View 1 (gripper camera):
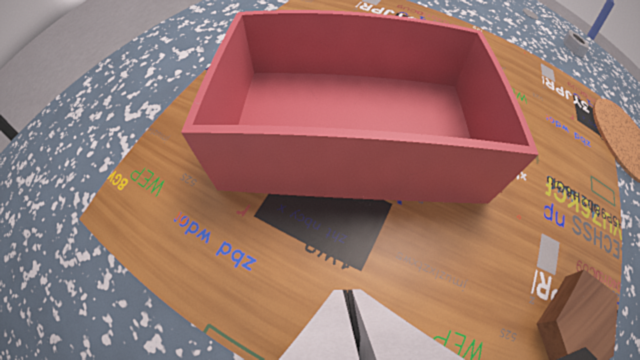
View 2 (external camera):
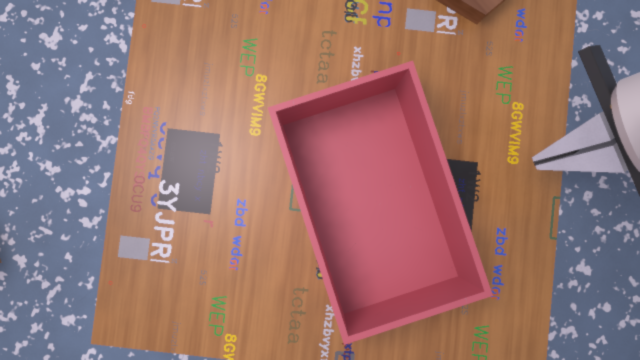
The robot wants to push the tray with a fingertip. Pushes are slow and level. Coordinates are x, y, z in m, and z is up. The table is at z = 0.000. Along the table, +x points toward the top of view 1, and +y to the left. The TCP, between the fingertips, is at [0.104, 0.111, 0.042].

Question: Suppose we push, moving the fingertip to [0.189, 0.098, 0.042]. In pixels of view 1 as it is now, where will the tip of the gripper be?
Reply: [366, 103]

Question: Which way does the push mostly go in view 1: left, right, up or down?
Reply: up

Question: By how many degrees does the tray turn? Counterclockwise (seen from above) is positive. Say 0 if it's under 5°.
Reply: 0

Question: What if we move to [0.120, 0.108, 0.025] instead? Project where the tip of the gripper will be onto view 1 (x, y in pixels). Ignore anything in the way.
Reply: [349, 267]

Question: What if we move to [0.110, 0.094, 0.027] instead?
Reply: [386, 290]

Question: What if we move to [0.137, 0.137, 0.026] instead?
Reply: [276, 225]

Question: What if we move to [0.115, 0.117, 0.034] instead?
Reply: [327, 276]

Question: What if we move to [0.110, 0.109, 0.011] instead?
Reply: [343, 297]

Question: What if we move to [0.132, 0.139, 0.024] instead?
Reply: [271, 240]
